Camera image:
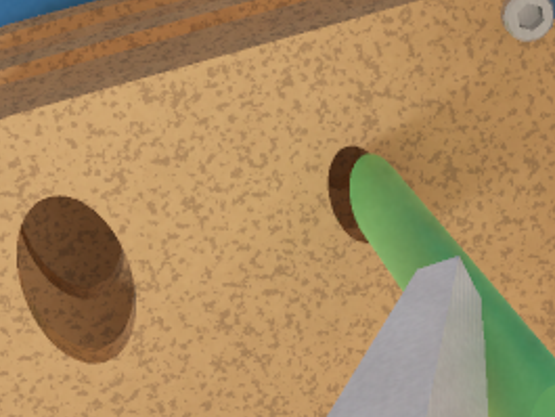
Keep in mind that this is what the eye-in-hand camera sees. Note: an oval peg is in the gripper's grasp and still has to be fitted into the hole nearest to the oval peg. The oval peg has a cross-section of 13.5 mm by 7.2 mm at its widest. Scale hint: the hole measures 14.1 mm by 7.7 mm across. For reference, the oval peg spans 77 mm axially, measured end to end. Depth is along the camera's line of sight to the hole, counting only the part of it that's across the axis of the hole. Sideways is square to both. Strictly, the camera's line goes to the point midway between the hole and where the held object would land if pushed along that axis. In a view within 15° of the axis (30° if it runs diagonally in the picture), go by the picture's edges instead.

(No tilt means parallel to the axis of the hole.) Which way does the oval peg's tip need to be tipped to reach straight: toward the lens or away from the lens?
Toward the lens, by 5.3°.
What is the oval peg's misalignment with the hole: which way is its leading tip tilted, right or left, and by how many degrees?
Left, 2.8 degrees
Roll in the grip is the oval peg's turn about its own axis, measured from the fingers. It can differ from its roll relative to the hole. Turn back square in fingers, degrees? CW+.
-11.2°
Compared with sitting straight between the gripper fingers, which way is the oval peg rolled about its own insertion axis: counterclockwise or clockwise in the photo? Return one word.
clockwise
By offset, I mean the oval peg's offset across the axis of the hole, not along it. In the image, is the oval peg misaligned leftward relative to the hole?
No
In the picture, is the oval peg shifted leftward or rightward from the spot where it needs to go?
It's shifted rightward.
